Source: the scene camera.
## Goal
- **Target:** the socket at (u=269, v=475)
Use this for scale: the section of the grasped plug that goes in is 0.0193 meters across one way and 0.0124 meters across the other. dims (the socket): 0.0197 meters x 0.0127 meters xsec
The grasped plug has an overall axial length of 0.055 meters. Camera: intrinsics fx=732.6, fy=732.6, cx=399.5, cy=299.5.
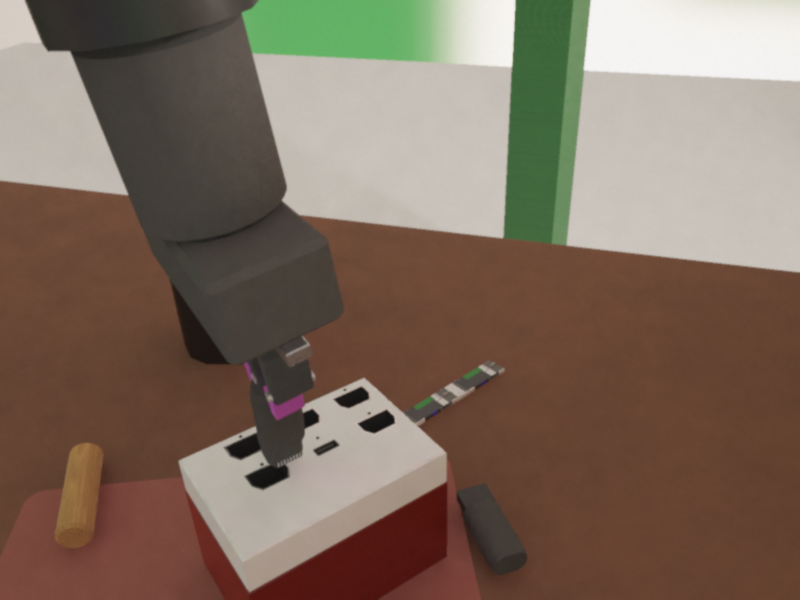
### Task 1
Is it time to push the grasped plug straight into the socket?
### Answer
Not yet. Tilt the grasped plug's rear end 11° to the far side, pivoting on its tip. Roll it 4° counterclockwise, as seen from its rear end. Shift the grasped plug 9 mm left and 3 mm to the near side. Then slide it straight in.
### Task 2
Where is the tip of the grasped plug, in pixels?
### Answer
(284, 453)
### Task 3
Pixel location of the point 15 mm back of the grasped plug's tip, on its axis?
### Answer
(281, 435)
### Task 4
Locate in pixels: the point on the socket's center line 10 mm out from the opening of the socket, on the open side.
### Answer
(267, 460)
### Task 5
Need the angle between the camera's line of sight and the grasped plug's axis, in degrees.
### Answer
36
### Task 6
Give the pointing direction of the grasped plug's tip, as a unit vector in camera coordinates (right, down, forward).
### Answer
[-0.02, 0.73, 0.68]
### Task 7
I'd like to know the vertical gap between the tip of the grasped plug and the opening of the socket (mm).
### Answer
9
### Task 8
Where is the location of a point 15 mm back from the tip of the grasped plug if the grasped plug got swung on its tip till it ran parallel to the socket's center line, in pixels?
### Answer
(281, 431)
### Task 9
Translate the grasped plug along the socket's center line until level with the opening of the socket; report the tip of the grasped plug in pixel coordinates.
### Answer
(286, 467)
